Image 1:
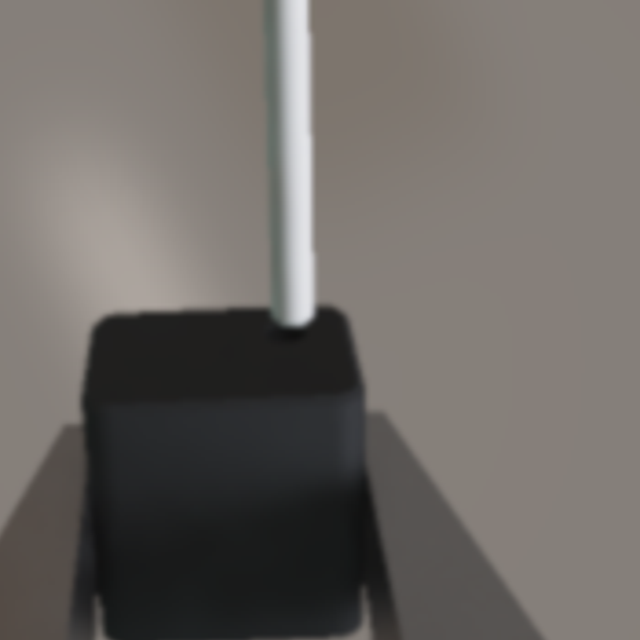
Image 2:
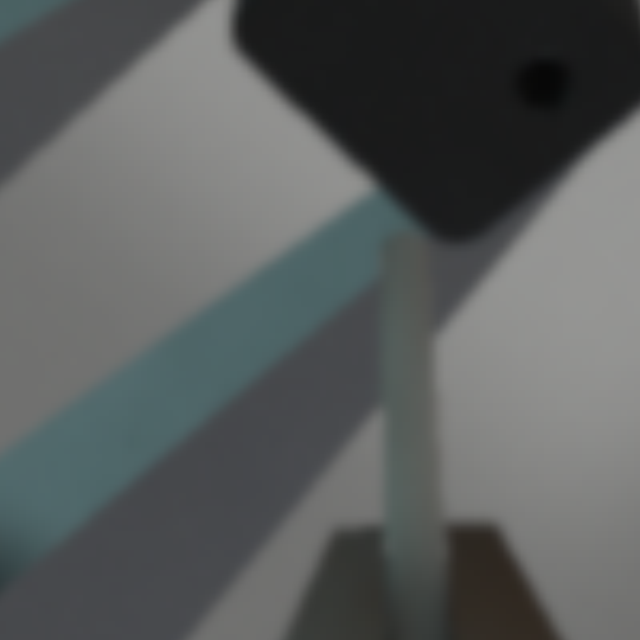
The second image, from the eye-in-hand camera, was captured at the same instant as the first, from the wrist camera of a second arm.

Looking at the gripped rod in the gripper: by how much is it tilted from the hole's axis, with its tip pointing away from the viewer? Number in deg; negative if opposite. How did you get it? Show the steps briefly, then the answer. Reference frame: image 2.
If it were straight, the gripped rod would be seen about 28° from end-on
It's seen about 28° from end-on
Its back end leans 28 - 28 = 0°
Answer: 0
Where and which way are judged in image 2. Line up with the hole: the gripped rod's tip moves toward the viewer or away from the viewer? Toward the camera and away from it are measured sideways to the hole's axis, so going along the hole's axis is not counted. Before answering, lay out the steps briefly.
Image 2: tip at [403, 249], hole at [545, 83]
Image 1: tip at [292, 320], hole at [284, 332]
Let g be the gap along the axis, d the offset away from image 2's camera, and s the offset to the right in image 2
s ≈ -13.1 mm
In image 2 it looks 11.7 mm out along the axis: 0.42 g + 0.91 d + 0.06 s = 11.7
In image 1 it looks 1.2 mm out along the axis: 0.91 g - 0.23 d + 0.34 s = 1.2
Solving: g = 8.7 mm, d = 9.7 mm
Answer: toward
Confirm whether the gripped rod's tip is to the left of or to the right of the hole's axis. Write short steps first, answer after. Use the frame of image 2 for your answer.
Tip at [403, 249], hole at [545, 83]
Gap along the axis ≈ 8.6 mm
Pushed straight in, it lands at [401, 202]
Its miss has a component of 154.2 px to the left
Scale that way ≈ 11.75 px/mm
Offset = 154.2 / 11.75 = 13.1 mm
Answer: left
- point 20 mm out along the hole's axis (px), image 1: [281, 164]
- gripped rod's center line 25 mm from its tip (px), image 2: [409, 404]
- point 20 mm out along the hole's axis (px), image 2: [562, 189]
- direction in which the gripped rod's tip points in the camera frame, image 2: [-0.04, -0.56, 0.82]
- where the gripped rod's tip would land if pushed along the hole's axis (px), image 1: [293, 396]
